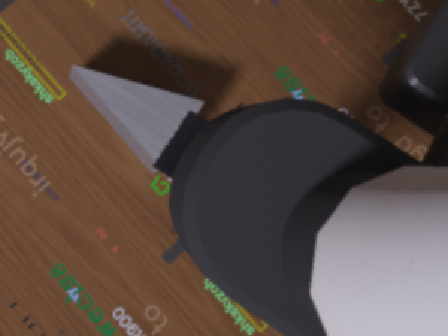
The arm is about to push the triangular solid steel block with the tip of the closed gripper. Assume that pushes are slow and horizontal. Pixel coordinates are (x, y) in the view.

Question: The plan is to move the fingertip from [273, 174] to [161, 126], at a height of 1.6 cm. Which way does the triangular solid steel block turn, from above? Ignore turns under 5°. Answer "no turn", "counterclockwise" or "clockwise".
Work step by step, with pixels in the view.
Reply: In the view, it goes mostly left.
The center of mass is at [141, 116].
The push's line passes through the center of mass.
Pushing left, through the center of mass, slides it with almost no turn.
Answer: no turn
